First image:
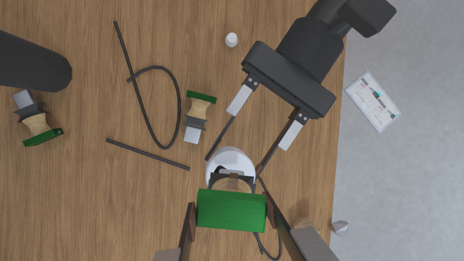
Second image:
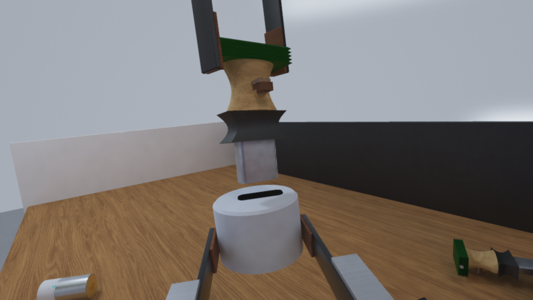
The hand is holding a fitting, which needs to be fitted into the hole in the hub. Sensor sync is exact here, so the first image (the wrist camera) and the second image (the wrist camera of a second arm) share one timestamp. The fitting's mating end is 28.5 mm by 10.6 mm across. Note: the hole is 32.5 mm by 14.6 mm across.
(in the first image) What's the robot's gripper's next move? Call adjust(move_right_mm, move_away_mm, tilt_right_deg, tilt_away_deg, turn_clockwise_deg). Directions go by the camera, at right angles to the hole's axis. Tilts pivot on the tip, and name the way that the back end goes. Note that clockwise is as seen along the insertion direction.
adjust(-5.9, 4.0, 8, -3, 28)

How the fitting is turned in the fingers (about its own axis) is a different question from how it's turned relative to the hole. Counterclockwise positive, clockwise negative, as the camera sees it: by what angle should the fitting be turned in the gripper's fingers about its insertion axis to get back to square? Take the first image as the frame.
12.6°

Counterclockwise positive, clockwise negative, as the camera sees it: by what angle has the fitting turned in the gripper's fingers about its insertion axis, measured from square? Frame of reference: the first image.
-12.6°
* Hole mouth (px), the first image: (226, 176)
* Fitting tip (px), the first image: (231, 174)
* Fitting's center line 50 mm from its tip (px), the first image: (231, 192)
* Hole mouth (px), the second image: (260, 194)
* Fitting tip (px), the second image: (258, 180)
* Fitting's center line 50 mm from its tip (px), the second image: (251, 107)
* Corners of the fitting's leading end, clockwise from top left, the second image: (237, 183), (270, 177), (278, 178), (244, 184)
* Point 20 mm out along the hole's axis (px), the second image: (256, 167)
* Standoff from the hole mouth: 12.3 mm
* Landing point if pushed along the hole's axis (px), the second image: (260, 197)
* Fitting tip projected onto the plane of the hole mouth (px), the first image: (230, 171)
